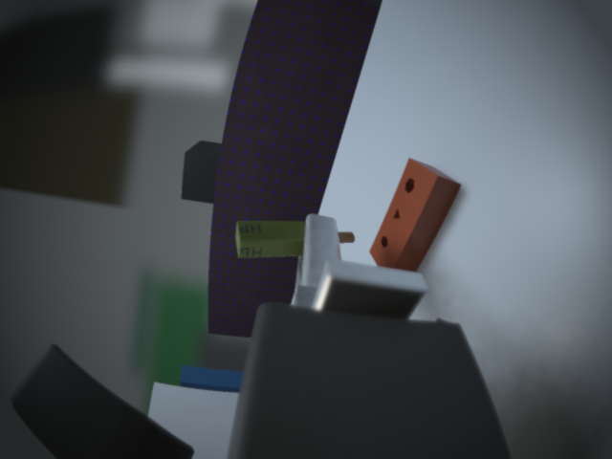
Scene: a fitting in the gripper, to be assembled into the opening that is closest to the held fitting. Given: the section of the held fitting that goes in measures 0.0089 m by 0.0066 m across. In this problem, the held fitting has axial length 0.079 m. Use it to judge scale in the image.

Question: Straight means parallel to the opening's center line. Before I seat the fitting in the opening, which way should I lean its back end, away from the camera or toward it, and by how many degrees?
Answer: Away from the camera, by 7 degrees.
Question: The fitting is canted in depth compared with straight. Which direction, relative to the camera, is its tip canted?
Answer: Away from the camera
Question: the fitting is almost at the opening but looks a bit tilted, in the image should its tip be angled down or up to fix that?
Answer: its tip should be angled down.
